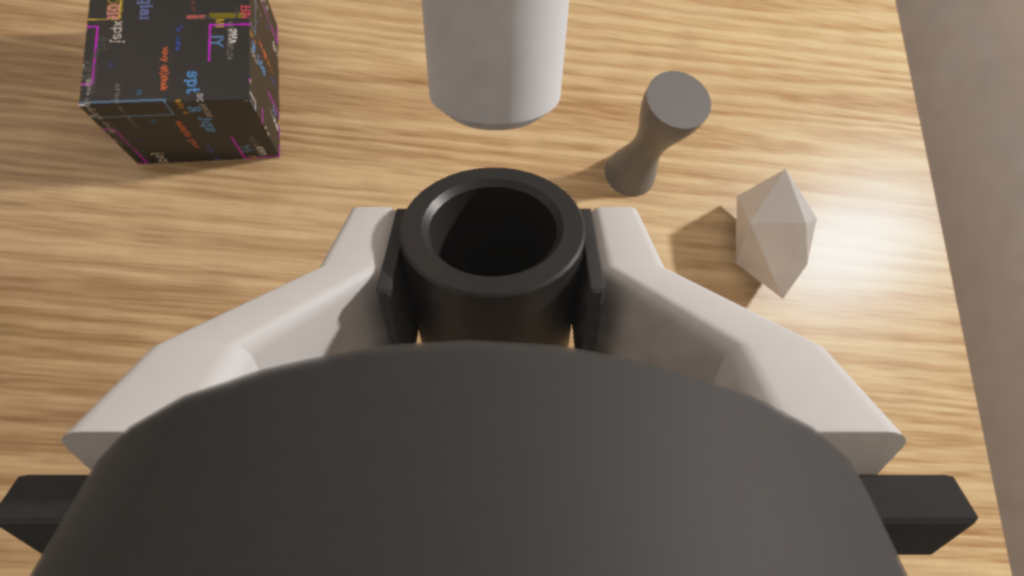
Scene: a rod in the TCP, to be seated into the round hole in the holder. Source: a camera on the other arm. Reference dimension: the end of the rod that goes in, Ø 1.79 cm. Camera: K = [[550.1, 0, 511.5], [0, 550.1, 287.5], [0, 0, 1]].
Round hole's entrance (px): (492, 223)
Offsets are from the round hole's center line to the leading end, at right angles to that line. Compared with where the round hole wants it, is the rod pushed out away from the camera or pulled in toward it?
Pushed out
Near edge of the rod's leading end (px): (495, 130)
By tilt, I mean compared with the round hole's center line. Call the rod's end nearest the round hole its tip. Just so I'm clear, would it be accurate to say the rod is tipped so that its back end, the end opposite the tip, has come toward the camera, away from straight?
No
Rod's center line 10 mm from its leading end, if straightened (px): (493, 34)
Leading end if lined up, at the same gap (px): (490, 125)
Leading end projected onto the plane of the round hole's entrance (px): (496, 203)
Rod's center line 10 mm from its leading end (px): (495, 31)
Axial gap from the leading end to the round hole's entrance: 18 mm
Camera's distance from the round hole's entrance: 8.8 cm
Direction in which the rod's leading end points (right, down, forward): [-0.03, 0.71, 0.70]
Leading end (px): (494, 105)
